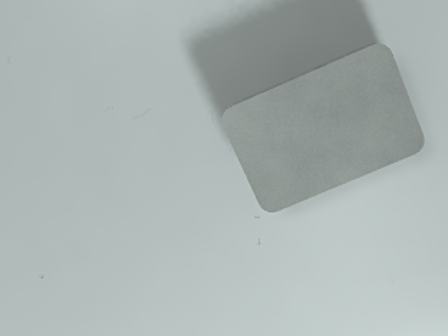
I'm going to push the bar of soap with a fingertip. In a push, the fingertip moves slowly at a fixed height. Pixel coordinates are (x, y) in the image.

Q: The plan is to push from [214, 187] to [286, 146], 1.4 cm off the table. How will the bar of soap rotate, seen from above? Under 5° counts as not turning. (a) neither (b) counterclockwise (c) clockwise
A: a

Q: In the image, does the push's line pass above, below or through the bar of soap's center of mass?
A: Through it

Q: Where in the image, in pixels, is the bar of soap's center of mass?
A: [322, 127]

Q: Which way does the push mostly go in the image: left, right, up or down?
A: right
